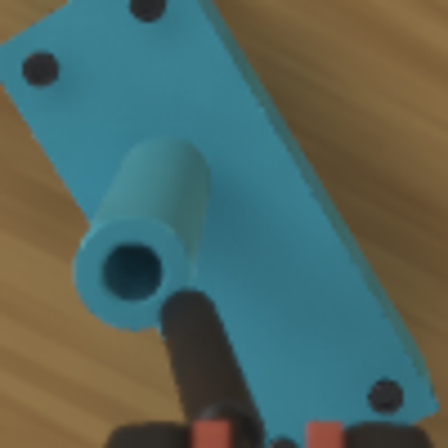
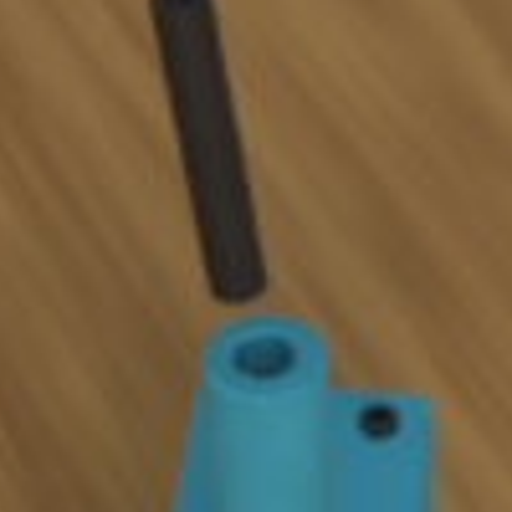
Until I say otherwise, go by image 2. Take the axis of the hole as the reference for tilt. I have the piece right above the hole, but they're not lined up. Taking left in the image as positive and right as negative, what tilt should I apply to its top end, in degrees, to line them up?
-6°
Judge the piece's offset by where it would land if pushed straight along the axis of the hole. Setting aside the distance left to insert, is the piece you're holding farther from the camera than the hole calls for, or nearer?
Farther
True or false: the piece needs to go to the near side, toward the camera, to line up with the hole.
True
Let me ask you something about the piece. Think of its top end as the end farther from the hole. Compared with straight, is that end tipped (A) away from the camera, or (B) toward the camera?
A
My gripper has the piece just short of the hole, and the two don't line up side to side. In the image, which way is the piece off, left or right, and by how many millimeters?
Left, 1.9 mm
